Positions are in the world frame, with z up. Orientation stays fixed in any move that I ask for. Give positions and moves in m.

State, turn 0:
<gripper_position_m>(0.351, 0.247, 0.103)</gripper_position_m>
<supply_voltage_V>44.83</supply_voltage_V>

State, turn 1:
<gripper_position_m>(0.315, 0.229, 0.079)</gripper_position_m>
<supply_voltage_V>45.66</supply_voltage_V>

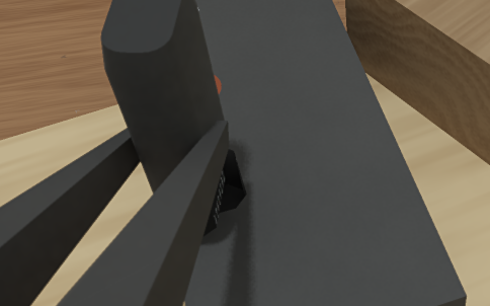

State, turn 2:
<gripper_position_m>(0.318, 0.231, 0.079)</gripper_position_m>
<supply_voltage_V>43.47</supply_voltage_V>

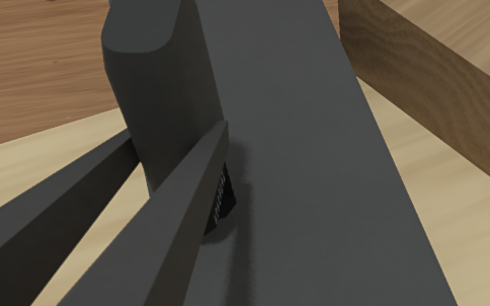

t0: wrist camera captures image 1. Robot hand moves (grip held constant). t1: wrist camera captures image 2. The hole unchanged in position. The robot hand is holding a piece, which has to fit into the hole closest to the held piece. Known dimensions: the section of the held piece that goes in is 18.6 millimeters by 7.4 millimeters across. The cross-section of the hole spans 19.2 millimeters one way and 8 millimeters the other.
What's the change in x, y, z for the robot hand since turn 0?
(-0.033, -0.016, -0.024)

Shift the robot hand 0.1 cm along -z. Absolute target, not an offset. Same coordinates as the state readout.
(0.318, 0.231, 0.078)
